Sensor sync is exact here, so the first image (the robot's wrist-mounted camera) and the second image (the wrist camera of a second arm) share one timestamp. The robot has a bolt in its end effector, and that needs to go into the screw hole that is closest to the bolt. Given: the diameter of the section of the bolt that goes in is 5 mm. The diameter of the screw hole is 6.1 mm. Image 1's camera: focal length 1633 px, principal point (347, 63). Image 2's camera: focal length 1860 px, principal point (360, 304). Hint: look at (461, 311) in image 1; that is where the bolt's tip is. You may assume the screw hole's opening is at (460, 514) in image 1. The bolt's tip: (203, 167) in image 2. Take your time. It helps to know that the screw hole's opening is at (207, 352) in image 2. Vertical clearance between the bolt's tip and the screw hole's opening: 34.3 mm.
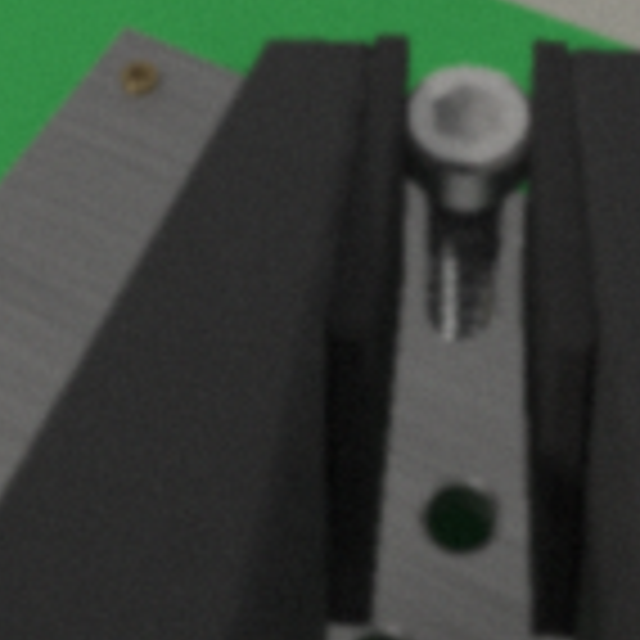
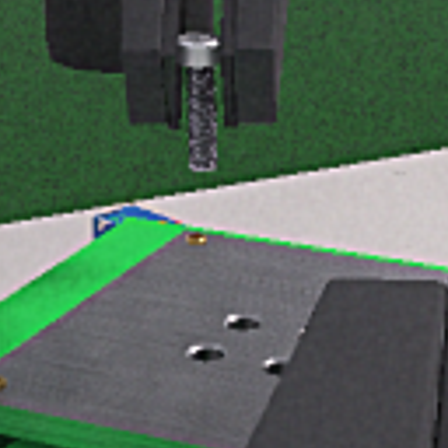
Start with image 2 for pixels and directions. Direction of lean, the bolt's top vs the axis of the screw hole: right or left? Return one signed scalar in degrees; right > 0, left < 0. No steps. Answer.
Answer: 0

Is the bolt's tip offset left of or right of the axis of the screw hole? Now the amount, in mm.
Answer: 0.5 mm right

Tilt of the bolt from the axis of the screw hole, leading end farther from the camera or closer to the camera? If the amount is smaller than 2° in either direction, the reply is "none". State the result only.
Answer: none
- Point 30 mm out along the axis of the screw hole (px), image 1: (467, 340)
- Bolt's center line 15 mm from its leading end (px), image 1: (465, 187)
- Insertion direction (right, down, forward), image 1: [0.04, 0.62, 0.78]
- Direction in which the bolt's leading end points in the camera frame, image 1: [0.04, 0.62, 0.78]
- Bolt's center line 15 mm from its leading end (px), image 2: (200, 81)
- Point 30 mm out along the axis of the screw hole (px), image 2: (201, 192)
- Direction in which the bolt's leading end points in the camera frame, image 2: [0.00, 0.92, 0.39]
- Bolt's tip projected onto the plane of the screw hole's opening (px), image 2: (209, 352)
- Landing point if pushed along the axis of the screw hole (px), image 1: (454, 515)
